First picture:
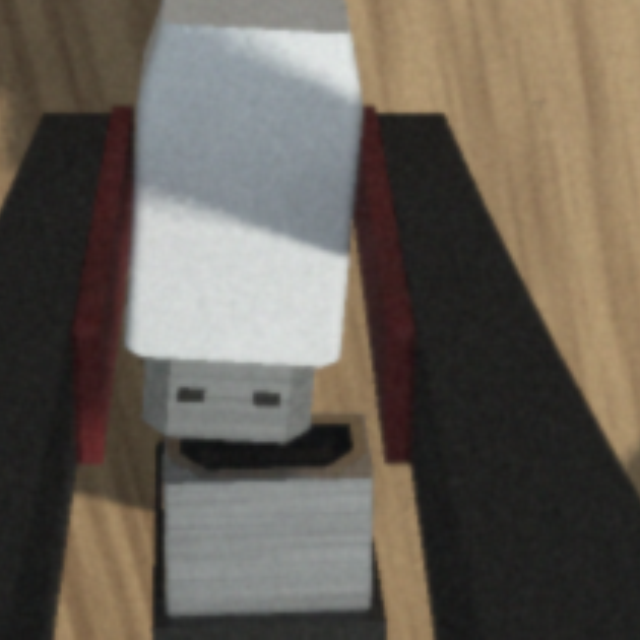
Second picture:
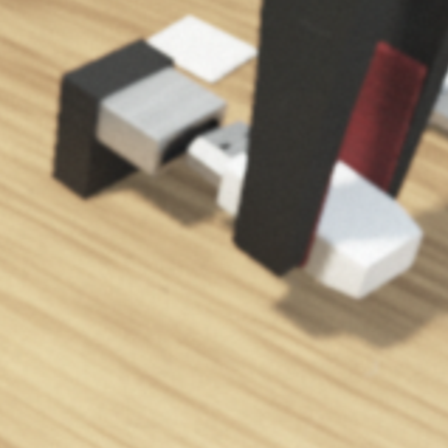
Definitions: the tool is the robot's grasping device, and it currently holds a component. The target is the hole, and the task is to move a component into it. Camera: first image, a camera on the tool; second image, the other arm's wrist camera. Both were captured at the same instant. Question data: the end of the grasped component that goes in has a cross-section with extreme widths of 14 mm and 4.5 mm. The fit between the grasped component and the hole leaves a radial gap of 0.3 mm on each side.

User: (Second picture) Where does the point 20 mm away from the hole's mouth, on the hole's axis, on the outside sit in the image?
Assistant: (284, 201)
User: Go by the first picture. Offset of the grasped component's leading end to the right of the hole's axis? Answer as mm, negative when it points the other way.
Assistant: -3.4
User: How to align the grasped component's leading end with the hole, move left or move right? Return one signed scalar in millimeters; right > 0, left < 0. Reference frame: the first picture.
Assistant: 3.4
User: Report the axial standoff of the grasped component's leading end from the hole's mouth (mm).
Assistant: 2.6
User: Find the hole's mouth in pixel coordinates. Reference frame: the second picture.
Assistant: (191, 139)
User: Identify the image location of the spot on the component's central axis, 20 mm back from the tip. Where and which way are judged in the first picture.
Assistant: (241, 210)
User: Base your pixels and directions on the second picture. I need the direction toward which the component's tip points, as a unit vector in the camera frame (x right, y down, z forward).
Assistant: [-0.64, -0.56, 0.54]
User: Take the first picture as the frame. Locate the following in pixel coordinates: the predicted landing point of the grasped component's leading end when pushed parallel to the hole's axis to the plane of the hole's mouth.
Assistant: (225, 449)
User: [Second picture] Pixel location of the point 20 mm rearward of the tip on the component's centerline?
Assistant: (305, 203)
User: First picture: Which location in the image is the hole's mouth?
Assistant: (266, 447)
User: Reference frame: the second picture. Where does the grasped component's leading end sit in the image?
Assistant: (216, 138)
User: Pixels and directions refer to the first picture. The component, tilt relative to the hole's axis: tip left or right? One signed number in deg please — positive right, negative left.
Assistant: -4
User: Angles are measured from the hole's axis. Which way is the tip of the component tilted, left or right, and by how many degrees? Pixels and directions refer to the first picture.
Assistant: Left, 4 degrees
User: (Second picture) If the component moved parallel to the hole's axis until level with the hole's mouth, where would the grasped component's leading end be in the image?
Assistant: (205, 131)
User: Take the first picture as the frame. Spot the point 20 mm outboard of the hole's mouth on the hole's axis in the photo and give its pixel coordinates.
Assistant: (267, 236)
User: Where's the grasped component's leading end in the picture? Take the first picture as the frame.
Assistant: (225, 422)
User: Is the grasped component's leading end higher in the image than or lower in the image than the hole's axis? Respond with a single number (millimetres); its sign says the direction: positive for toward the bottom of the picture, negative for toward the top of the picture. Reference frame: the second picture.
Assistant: -2.4
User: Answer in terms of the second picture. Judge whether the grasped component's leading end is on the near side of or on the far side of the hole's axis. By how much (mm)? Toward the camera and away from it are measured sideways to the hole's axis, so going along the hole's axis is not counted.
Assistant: 2.5 mm to the far side
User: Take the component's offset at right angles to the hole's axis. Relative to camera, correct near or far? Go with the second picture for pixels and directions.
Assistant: Near
